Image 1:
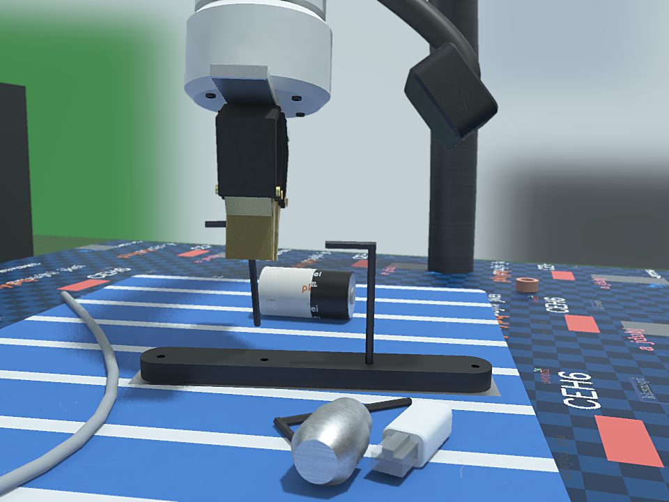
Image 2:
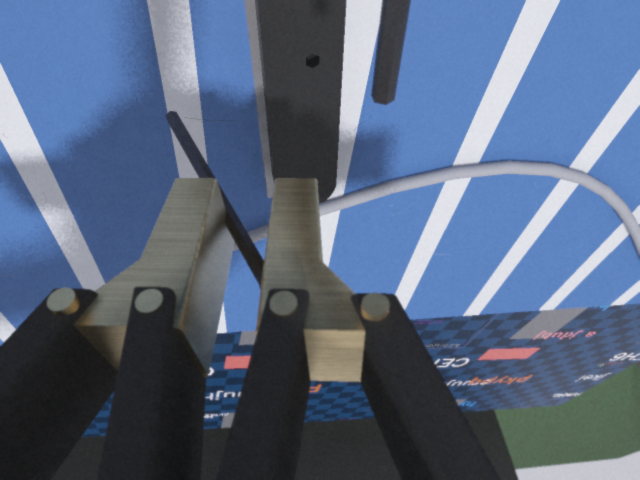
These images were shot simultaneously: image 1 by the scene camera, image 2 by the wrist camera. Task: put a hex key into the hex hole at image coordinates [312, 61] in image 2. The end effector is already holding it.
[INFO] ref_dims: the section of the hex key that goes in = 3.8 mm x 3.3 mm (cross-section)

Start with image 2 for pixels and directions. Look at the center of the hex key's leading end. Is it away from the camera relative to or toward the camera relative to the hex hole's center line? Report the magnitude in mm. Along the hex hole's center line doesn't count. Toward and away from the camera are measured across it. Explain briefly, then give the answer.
Image 2: leading end at (171, 115), hex hole at (312, 61)
Image 1: leading end at (257, 325), hex hole at (264, 359)
Let g be the gap along the axis, d the offset away from image 2's camera, and s the offset to the right in image 2
s ≈ -41.1 mm
In image 2 it looks 0.0 mm out along the axis: 0.55 g + 0.8 d + 0.22 s = 0.0
In image 1 it looks 18.6 mm out along the axis: 0.93 g + 0.05 d - 0.36 s = 18.6
Solving: g = 3.6 mm, d = 8.8 mm
Final answer: Away, 8.8 mm

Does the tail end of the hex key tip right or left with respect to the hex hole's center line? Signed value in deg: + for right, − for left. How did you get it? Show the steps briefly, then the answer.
Leading end at (171, 115)
50 mm back along its center line: (243, 242)
If it were straight, that would be at (174, 260)
The difference has a component of 70.6 px right
At about 4.63 px/mm, that's 70.6 / 4.63 = 15.2 mm
Its tail end leans asin(15.2 / 50) = 18° that way, so its leading end points left
Final answer: 18

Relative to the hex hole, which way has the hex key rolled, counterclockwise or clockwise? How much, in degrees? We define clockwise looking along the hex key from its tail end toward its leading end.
Counterclockwise, 2°

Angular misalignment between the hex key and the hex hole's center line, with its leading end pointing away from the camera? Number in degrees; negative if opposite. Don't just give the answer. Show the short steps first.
If it were straight, the hex key would be seen about 37° from end-on
It's seen about 38° from end-on
Its tail end leans 38 - 37 = 1° away from the camera, so its leading end points toward the camera
Final answer: -1
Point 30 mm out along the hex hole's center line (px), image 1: (263, 300)
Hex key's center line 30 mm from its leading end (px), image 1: (253, 278)
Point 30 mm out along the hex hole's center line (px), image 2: (336, 130)
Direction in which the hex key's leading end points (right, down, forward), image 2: [-0.49, -0.70, 0.52]
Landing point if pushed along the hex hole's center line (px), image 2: (171, 107)
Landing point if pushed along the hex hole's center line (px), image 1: (257, 331)
